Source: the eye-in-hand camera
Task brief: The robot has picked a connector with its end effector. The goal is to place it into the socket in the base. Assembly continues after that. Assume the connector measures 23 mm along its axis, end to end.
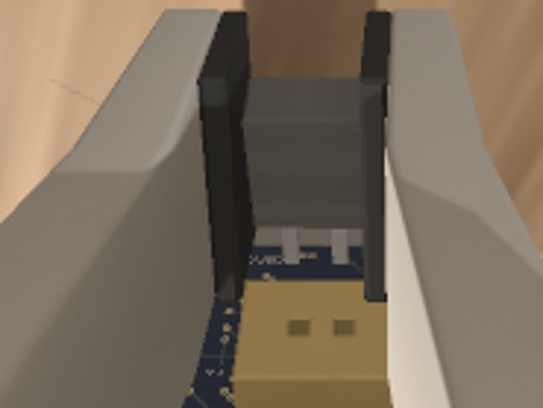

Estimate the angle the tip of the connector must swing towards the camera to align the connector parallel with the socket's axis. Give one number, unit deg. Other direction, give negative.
0
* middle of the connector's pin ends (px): (316, 258)
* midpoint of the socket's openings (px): (321, 326)
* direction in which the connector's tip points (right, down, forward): [-0.01, 0.76, 0.65]
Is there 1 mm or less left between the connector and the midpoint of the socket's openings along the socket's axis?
no
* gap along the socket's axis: 11 mm
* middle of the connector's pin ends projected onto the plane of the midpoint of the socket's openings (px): (321, 325)
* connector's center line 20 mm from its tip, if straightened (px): (306, 122)
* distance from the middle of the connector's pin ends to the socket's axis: 0 mm
